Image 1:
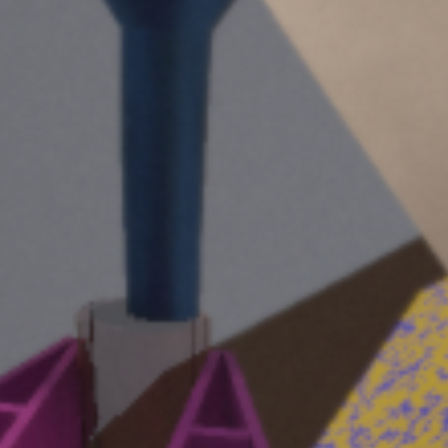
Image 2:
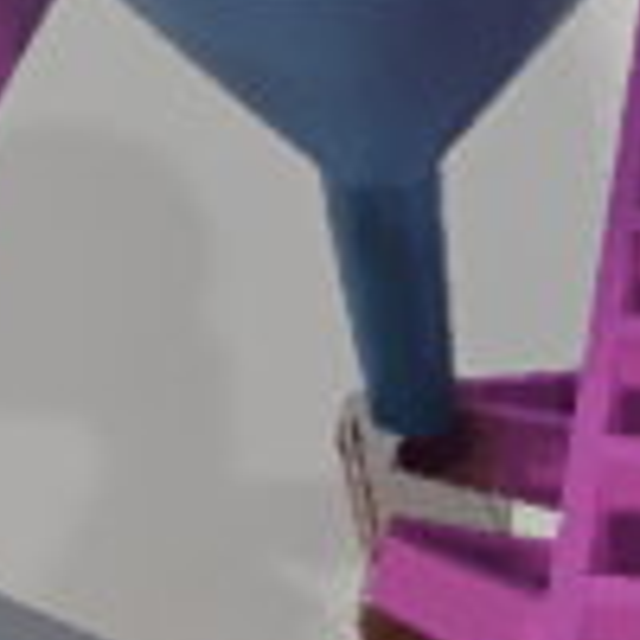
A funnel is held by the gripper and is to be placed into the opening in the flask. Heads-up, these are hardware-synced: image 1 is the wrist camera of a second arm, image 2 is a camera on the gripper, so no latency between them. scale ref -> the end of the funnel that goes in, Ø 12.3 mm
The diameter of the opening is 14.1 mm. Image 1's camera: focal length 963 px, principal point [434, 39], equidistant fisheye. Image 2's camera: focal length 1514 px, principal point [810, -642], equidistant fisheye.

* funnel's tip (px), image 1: [163, 312]
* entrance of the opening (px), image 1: [142, 312]
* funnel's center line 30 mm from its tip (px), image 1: [164, 87]
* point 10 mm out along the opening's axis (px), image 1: [141, 239]
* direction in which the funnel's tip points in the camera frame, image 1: [-0.03, 1.00, -0.01]
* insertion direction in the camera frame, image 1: [-0.03, 1.00, -0.01]
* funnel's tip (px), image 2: [413, 407]
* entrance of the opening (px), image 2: [417, 426]
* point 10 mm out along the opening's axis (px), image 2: [408, 365]
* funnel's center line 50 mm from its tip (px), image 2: [367, 43]
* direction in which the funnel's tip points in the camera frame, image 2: [-0.04, 0.99, 0.13]
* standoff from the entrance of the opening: 0.2 mm
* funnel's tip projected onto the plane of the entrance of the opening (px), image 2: [413, 408]
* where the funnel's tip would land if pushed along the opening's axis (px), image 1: [163, 313]
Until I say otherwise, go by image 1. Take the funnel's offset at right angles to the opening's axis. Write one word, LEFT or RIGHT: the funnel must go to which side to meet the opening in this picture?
LEFT
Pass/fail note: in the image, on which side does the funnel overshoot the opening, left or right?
Right
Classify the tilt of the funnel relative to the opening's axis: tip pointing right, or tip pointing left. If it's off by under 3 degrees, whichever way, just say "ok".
ok
